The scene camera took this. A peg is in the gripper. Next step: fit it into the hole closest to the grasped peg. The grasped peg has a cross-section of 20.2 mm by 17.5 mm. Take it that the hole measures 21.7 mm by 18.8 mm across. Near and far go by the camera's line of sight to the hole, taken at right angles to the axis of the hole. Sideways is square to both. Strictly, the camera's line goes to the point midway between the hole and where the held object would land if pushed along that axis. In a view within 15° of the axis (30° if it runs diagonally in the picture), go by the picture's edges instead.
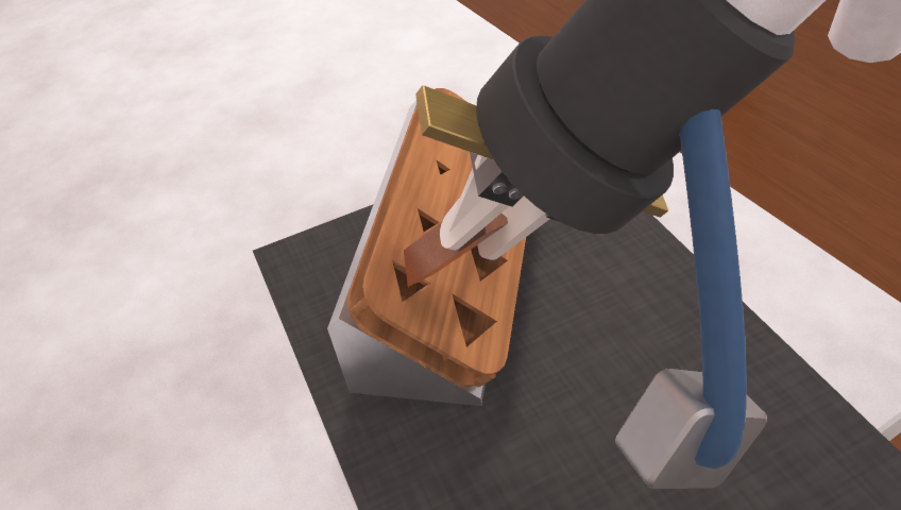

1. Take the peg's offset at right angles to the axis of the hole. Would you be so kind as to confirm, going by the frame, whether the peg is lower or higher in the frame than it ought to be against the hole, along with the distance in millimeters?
Higher, 2.4 mm
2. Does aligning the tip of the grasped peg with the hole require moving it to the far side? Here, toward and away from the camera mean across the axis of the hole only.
No
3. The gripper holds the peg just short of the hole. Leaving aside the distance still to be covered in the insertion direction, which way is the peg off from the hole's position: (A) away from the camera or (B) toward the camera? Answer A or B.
A
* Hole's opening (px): (408, 282)
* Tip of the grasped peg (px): (415, 270)
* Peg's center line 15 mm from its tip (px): (433, 257)
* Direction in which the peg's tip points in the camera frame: [-0.61, 0.42, 0.67]
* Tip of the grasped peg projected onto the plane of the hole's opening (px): (407, 276)
